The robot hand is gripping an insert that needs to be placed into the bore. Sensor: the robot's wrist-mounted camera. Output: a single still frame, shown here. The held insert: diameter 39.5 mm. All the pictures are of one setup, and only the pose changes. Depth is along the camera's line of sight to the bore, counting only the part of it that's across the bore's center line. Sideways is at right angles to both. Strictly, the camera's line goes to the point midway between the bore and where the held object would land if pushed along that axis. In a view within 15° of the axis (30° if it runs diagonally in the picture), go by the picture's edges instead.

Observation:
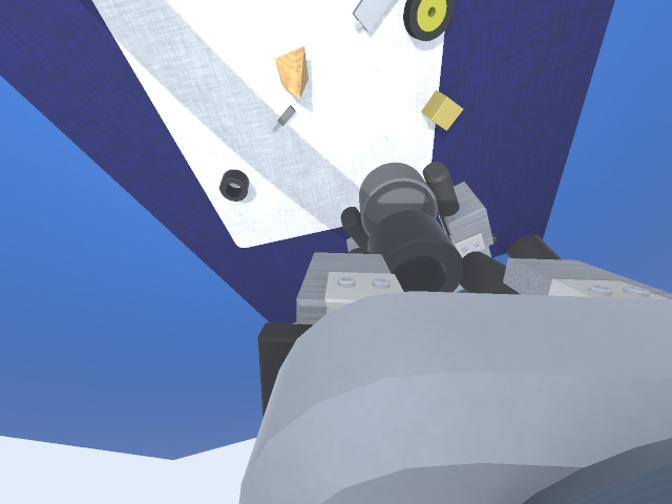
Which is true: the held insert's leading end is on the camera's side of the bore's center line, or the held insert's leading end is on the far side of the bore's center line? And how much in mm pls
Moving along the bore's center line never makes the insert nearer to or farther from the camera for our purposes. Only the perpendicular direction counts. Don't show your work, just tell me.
Far side, 6.0 mm
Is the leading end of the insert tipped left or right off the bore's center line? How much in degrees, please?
Left, 2°
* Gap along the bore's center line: 21.5 mm

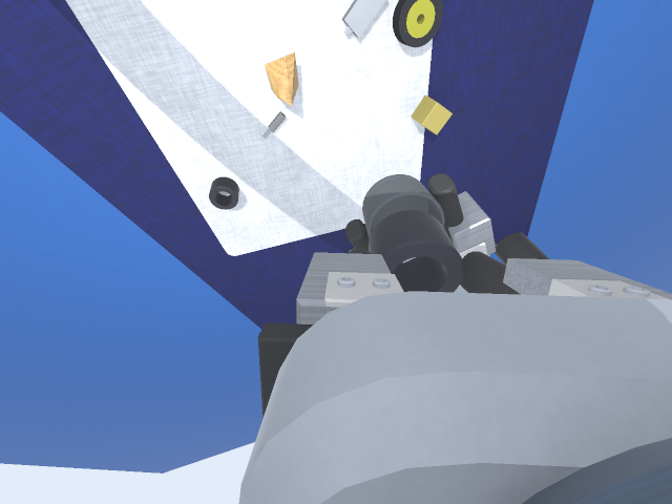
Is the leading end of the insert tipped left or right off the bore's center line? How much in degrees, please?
Right, 3°
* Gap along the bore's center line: 16.4 mm

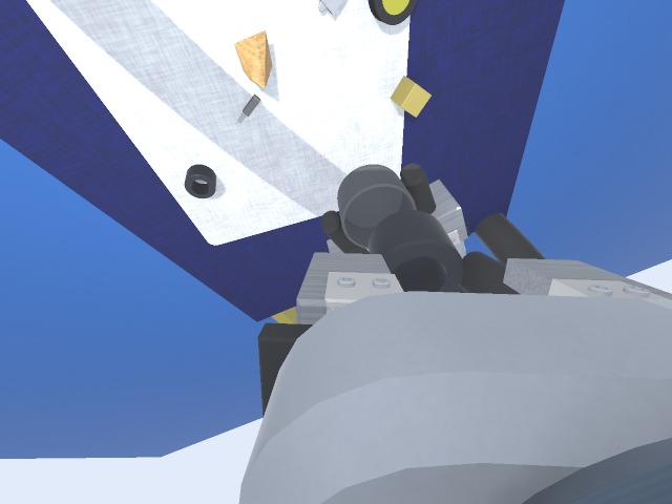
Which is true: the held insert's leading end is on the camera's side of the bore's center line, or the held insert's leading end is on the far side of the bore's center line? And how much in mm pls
Far side, 6.5 mm
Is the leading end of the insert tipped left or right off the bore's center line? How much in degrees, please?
Right, 4°
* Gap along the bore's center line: 22.2 mm

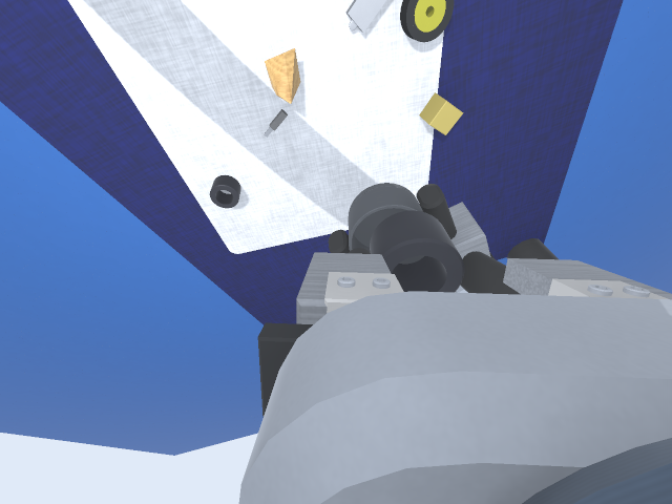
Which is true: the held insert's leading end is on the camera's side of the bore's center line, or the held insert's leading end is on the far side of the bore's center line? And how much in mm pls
Far side, 3.4 mm
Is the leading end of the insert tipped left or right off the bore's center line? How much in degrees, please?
Right, 1°
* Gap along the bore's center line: 1.1 mm

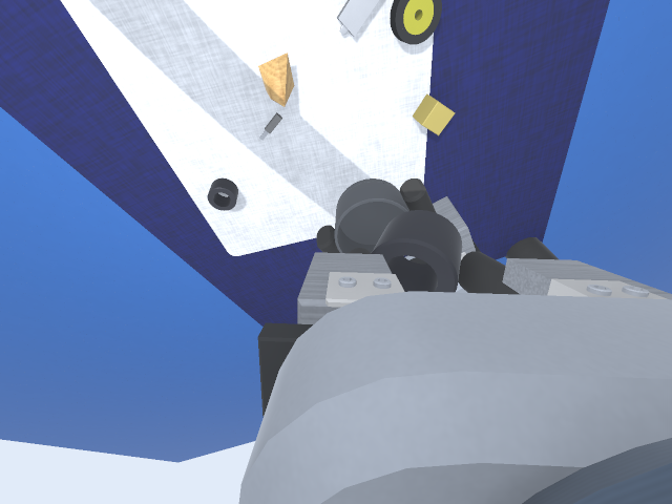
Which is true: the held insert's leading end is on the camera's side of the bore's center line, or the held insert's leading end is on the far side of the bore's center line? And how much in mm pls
Far side, 8.2 mm
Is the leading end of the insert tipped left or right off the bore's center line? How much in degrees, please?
Right, 22°
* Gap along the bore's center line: 7.7 mm

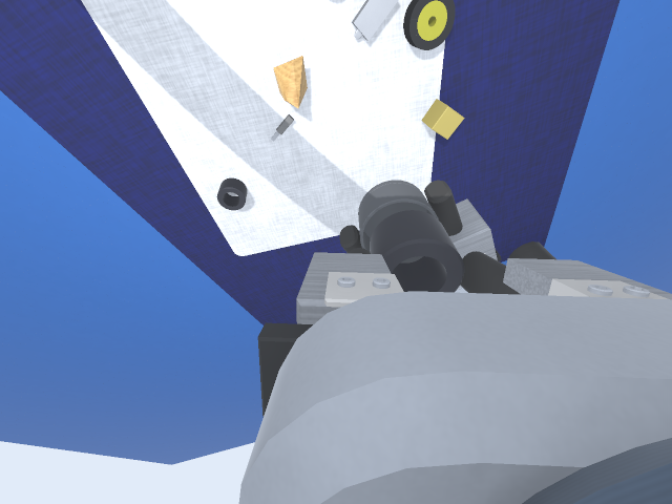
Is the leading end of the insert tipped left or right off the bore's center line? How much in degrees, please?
Right, 1°
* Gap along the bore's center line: 9.3 mm
